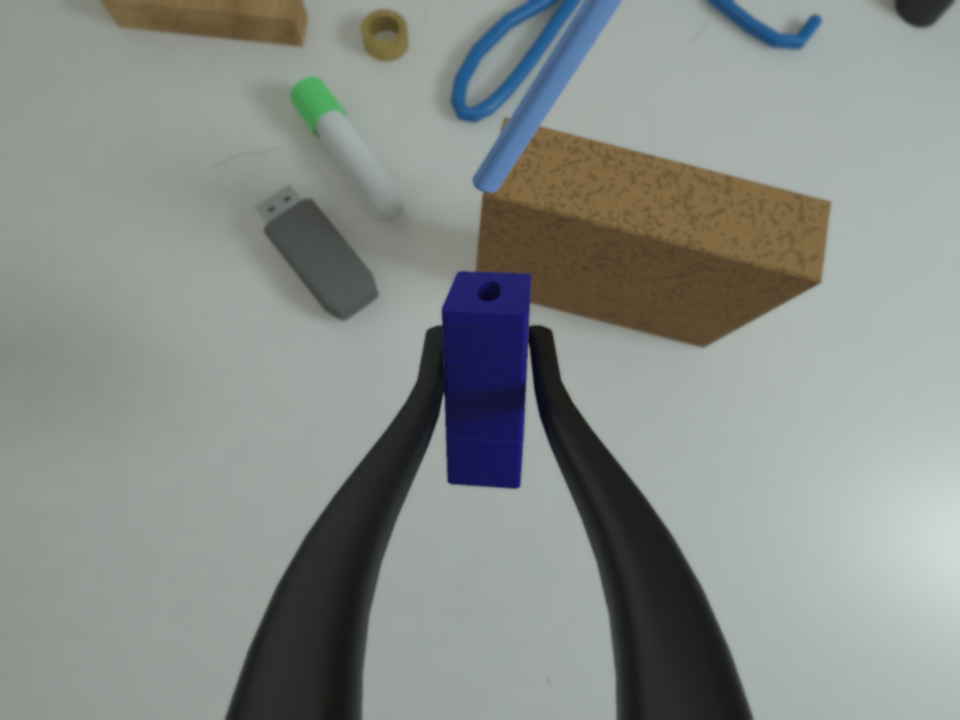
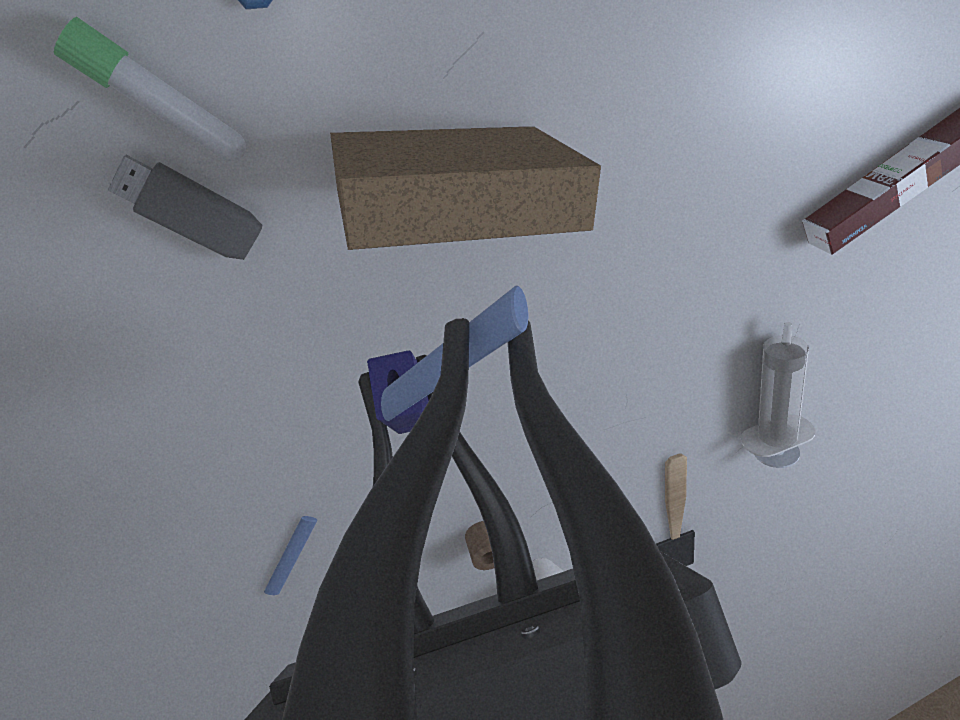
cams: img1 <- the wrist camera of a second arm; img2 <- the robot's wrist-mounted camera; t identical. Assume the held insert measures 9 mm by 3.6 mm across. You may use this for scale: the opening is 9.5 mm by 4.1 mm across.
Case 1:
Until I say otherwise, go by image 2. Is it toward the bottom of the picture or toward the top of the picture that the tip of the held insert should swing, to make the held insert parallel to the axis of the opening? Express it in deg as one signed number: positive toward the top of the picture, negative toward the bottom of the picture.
7.5
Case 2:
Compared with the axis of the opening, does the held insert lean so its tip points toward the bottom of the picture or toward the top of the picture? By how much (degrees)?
7.5° down
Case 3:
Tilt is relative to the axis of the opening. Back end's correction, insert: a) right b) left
b
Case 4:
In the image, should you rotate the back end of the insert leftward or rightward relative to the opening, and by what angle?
Leftward, 31.8°
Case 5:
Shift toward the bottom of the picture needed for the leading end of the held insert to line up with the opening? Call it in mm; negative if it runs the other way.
-9.2
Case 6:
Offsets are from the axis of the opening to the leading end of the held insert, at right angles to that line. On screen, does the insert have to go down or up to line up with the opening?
Up
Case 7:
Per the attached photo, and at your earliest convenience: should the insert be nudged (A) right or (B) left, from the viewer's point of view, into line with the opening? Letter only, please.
B
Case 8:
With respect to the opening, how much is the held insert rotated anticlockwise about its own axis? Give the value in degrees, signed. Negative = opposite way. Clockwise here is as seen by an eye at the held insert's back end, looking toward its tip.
-10.4
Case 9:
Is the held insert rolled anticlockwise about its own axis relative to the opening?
No
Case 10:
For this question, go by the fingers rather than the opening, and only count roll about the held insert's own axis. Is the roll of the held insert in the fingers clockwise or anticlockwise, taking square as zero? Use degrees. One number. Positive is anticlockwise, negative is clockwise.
2.1
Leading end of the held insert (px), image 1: [483, 186]
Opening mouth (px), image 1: [489, 291]
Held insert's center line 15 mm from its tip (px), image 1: [547, 87]
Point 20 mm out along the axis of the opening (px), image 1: [490, 168]
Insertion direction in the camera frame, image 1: [-0.01, 0.89, 0.46]
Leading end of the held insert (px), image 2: [387, 404]
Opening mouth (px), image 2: [394, 384]
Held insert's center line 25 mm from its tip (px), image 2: [428, 374]
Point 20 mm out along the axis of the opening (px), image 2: [381, 369]
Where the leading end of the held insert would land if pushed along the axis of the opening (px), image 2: [399, 415]
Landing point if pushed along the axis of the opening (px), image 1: [483, 312]
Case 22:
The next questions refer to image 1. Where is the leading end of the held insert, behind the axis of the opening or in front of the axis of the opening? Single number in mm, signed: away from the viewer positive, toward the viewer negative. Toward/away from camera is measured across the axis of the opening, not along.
-9.4
